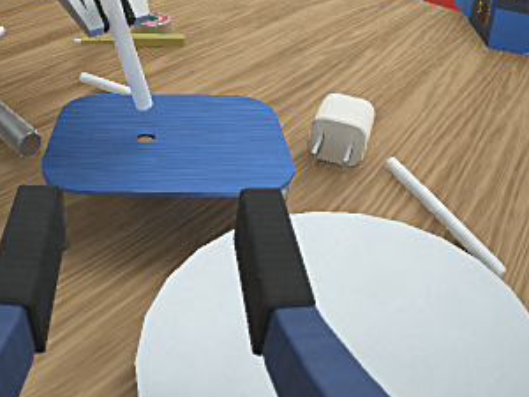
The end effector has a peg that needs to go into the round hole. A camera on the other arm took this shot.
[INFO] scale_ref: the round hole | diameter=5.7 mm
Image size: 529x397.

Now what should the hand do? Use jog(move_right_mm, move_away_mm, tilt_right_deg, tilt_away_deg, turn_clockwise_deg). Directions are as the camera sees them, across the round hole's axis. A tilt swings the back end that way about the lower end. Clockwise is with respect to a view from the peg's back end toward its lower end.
jog(0.0, -0.1, 14, 9, 0)
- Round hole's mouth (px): (145, 136)
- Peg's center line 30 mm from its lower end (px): (119, 28)
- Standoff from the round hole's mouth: 11.4 mm
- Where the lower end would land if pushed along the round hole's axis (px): (145, 136)
